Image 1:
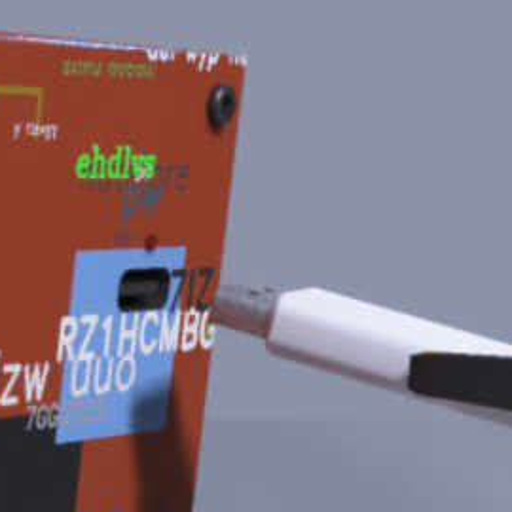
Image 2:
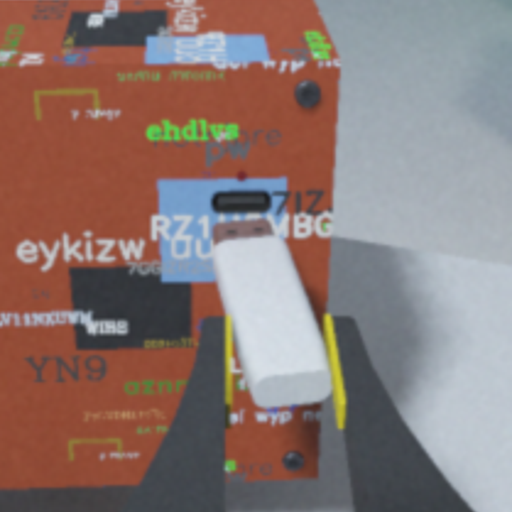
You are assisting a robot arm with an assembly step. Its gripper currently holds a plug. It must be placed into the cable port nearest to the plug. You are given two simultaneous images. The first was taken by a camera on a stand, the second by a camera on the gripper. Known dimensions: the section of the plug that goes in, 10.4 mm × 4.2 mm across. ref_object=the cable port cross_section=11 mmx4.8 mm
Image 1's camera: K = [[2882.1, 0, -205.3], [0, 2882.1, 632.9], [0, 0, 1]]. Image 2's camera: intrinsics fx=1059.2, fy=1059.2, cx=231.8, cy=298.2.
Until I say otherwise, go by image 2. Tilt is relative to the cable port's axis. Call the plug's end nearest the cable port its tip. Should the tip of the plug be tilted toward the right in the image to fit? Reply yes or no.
yes
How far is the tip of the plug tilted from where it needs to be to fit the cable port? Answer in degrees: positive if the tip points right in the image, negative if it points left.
-7°
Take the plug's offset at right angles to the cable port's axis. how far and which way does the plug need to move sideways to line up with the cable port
1 mm right
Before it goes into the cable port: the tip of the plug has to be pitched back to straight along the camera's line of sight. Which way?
Away from the lens
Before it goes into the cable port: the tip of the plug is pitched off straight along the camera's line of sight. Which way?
Toward the lens
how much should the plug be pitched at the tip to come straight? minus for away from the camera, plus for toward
-9°
